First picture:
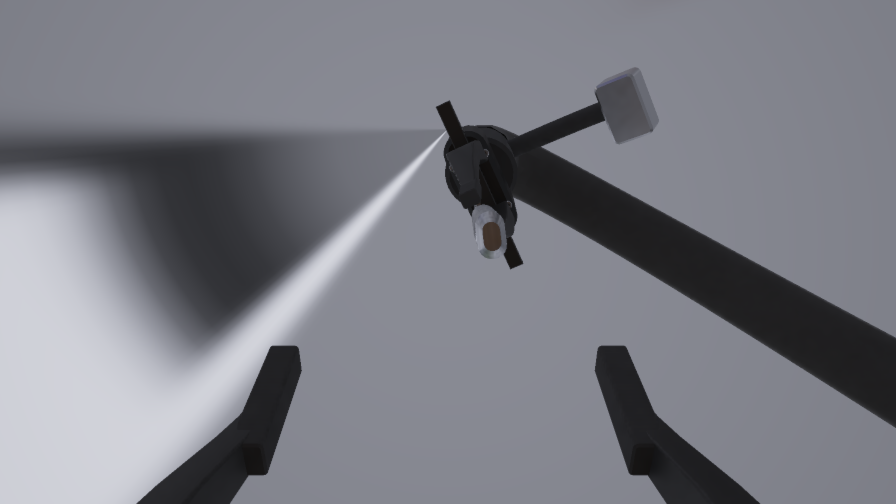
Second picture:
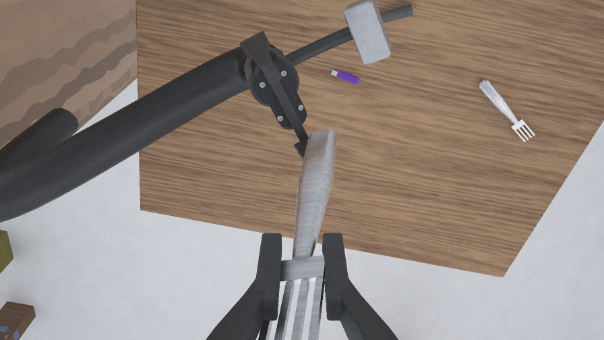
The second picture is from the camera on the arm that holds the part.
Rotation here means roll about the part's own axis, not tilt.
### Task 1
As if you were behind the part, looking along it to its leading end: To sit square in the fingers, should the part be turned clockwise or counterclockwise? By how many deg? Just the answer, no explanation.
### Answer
clockwise, 18°

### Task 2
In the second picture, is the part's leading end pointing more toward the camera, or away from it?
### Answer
away

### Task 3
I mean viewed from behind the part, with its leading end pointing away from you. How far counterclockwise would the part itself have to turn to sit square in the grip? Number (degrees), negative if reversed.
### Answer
-18
